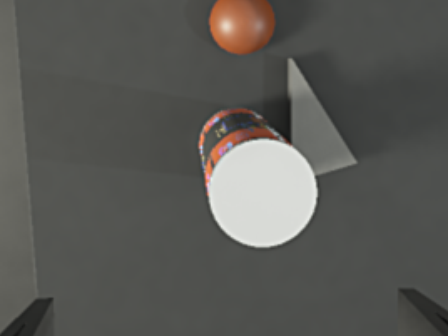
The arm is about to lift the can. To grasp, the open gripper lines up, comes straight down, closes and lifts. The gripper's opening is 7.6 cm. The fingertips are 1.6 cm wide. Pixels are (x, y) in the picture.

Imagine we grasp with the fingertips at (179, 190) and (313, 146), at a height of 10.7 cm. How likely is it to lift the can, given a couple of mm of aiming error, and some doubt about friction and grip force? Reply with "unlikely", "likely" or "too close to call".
likely
